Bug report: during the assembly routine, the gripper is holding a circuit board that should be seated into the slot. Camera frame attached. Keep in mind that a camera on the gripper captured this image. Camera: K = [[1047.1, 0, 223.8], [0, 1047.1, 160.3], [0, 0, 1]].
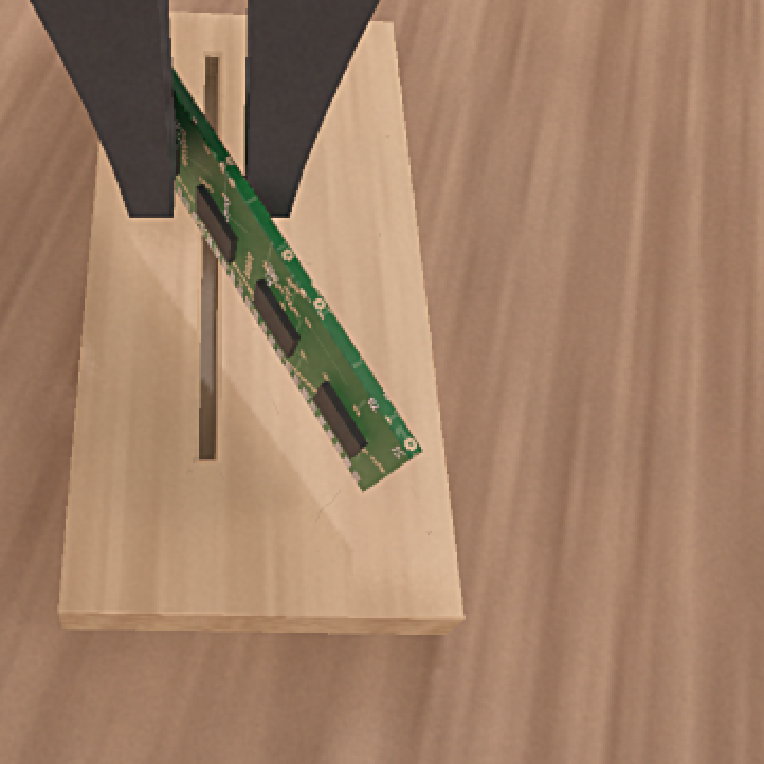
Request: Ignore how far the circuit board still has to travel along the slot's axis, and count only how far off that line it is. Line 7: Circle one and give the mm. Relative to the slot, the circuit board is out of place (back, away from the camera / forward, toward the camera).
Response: Forward, toward the camera, 14 mm
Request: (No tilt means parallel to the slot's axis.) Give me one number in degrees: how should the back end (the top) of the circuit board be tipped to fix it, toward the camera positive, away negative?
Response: -12°
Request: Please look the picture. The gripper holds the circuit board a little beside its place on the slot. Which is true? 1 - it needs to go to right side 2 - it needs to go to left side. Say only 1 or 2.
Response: 2
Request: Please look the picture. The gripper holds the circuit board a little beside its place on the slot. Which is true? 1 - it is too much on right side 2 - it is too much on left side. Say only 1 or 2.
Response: 1
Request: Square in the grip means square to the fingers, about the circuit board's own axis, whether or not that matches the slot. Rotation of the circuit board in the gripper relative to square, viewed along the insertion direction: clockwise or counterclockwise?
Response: Counterclockwise
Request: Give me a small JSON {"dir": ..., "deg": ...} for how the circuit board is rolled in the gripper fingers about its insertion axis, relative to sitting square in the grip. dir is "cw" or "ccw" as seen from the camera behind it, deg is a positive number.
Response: {"dir": "ccw", "deg": 31}
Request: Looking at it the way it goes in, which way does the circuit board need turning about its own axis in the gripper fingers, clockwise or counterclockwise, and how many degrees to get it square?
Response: 31° clockwise
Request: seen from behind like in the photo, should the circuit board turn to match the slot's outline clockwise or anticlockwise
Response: clockwise
